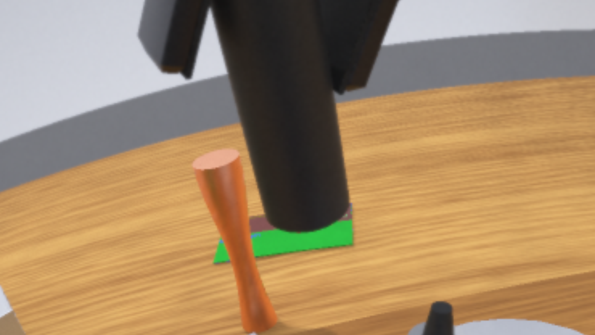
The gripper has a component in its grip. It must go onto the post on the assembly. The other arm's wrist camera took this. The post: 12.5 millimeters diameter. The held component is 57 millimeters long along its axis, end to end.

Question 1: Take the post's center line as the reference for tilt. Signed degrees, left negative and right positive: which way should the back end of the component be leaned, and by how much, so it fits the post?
+6°

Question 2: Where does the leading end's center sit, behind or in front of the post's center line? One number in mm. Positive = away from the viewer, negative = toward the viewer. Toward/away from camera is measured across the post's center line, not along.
20.0

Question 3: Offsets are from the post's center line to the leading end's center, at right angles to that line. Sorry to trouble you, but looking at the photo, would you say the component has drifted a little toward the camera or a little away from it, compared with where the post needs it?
away

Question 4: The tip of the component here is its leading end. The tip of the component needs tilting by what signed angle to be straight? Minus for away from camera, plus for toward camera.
+11°

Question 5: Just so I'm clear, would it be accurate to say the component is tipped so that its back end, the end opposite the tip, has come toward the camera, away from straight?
Yes

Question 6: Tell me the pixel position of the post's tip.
(441,307)

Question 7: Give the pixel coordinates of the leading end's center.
(307,206)

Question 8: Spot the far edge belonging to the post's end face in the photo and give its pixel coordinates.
(441,301)

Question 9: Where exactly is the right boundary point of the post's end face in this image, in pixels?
(452,307)

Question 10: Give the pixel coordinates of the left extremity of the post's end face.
(431,306)

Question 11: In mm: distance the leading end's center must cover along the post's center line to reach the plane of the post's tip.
8.7 mm

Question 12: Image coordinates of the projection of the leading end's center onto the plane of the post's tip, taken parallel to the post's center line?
(308,244)

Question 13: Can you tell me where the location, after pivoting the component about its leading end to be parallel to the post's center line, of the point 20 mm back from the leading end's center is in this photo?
(303,109)
